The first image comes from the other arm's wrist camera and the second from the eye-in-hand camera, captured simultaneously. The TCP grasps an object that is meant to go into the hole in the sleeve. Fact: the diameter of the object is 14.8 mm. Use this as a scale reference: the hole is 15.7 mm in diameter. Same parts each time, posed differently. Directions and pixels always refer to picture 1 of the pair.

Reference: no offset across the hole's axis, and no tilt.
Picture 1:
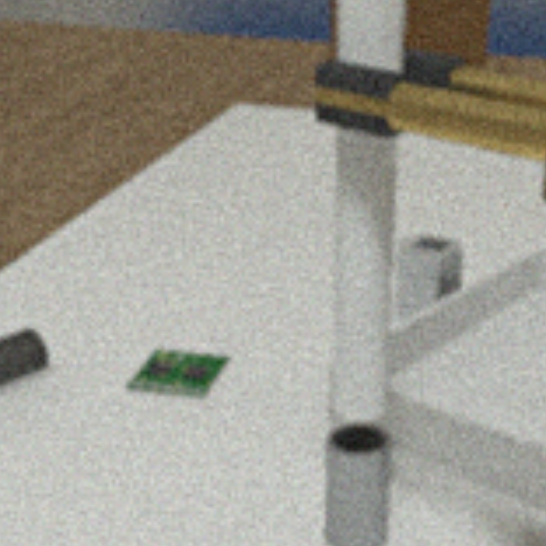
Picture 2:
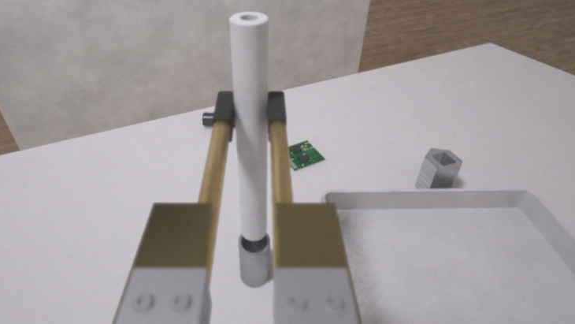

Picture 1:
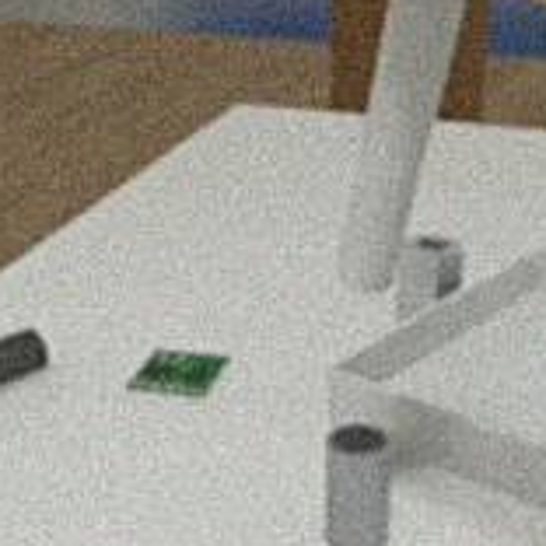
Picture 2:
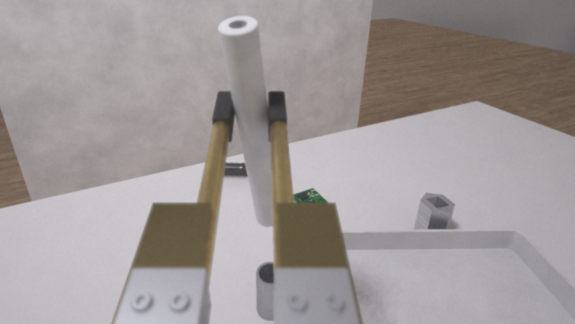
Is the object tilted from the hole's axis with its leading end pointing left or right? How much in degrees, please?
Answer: Left, 10°
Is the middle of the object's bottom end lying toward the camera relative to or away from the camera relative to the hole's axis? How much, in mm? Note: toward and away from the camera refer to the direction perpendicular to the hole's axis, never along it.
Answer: Toward, 2 mm
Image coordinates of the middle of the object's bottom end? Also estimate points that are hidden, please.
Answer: [364, 275]
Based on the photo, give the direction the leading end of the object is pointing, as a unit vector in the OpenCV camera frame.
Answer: [-0.19, 0.64, 0.75]
